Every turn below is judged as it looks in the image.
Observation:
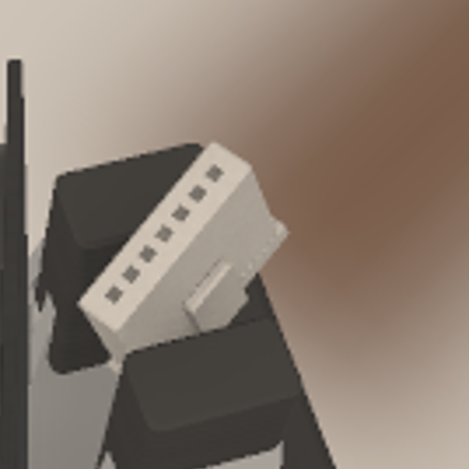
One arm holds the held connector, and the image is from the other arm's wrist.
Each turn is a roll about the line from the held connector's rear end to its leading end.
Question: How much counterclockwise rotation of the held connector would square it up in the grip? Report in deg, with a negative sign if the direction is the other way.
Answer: -30

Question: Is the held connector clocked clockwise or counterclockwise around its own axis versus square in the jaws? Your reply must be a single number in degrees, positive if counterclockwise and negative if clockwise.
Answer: 30
